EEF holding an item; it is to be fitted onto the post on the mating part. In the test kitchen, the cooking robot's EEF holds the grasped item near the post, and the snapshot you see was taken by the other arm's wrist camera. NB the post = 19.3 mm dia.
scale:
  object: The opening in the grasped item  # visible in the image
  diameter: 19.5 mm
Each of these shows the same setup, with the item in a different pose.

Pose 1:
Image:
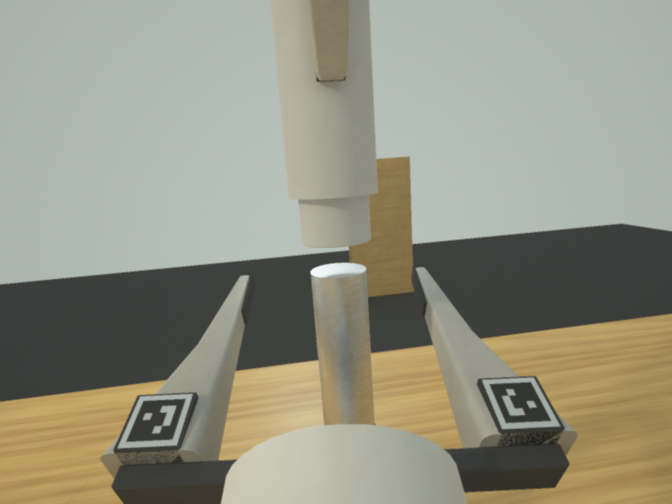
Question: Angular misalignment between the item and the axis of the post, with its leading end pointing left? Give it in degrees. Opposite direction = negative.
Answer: 0
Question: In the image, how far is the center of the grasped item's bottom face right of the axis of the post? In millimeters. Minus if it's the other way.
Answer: 0.0
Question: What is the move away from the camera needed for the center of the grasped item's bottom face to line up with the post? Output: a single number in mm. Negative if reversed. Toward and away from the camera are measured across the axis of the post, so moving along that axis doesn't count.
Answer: 0.0
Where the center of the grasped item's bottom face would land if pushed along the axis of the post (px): [338, 270]
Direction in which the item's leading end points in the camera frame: [0.07, 0.98, 0.21]
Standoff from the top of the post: 10.3 mm

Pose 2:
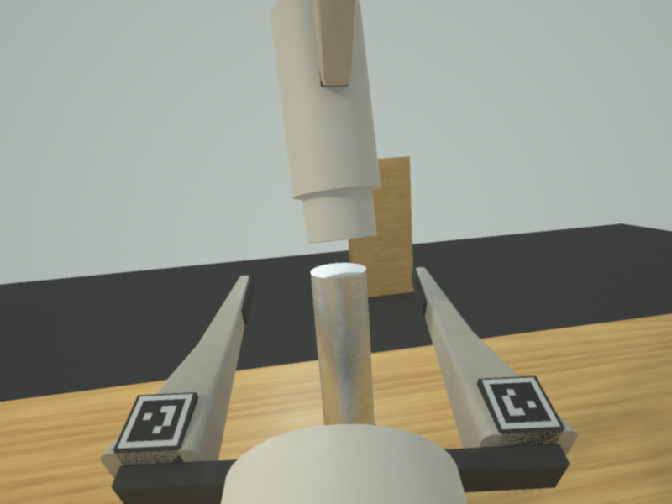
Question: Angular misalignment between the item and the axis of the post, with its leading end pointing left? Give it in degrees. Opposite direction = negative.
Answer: -3
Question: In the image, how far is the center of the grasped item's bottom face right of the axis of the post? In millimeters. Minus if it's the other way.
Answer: 2.0
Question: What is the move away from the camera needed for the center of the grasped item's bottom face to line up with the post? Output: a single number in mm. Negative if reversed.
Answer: 1.2
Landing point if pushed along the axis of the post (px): [344, 270]
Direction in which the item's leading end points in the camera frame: [0.12, 0.99, 0.05]
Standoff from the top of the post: 10.9 mm

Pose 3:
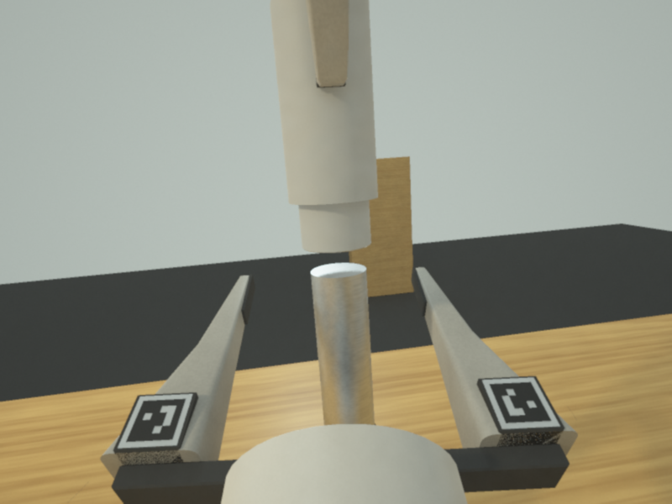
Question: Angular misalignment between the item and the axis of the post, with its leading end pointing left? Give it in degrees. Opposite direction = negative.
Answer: 0
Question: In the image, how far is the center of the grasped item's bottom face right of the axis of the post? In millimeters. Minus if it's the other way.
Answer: 0.0
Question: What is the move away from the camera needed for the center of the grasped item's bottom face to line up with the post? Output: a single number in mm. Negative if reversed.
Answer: 0.0
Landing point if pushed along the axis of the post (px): [338, 270]
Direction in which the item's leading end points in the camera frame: [0.07, 0.97, 0.21]
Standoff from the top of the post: 8.8 mm
